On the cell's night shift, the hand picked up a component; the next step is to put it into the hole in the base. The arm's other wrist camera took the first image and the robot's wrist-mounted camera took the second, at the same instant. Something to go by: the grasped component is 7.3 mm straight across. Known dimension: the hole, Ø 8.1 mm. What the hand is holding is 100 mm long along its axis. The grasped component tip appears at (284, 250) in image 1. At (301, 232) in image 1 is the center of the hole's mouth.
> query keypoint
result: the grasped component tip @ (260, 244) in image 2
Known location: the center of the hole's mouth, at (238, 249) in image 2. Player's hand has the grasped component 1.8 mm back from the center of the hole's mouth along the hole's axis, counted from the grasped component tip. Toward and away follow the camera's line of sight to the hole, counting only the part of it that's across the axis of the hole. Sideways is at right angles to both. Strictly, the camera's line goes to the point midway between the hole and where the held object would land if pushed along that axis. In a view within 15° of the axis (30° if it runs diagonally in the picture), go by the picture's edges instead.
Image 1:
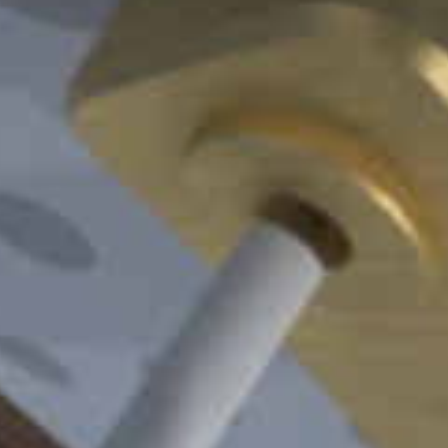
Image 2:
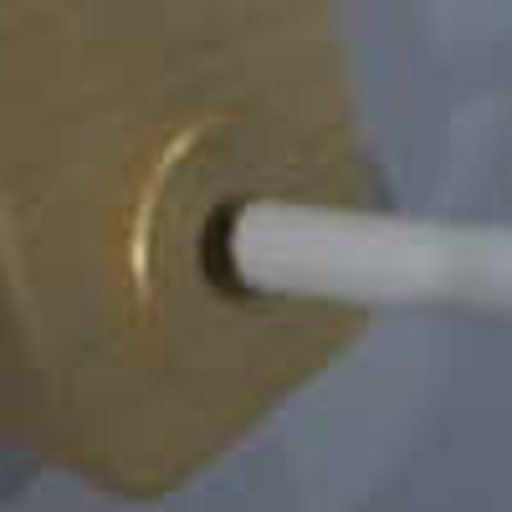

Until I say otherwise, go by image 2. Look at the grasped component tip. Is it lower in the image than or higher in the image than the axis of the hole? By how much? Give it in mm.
higher, 0.9 mm

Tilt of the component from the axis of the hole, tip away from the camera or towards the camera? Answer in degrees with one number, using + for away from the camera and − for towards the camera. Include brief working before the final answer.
Tip at (260, 244)
20 mm back along its center line: (446, 268)
If it were straight, that would be at (424, 282)
The difference has a component of 21.7 px away from the camera
At about 8.11 px/mm, that's 21.7 / 8.11 = 2.7 mm
Its rear end leans asin(2.7 / 20) = 8° that way, so its tip points towards the camera
So: -8

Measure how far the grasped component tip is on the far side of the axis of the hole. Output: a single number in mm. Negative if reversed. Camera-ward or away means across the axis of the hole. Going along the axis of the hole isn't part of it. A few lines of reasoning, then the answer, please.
Image 2: tip at (260, 244), hole at (238, 249)
Image 1: tip at (284, 250), hole at (301, 232)
Let g be the gap along the axis, d the offset away from image 2's camera, and s the offset downward in image 2
s ≈ -0.9 mm
In image 2 it looks 1.9 mm out along the axis: 0.66 g + 0.76 d = 1.9
In image 1 it looks -0.7 mm across the axis (right is positive): -0.96 d - 0.27 s = -0.7
Solving: g = 1.7 mm, d = 1.0 mm
So: 1.0

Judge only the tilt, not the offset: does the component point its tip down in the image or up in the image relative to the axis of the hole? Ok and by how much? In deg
down, 4°
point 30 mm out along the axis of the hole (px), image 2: (495, 310)
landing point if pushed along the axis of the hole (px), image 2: (247, 241)
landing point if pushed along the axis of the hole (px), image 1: (291, 234)
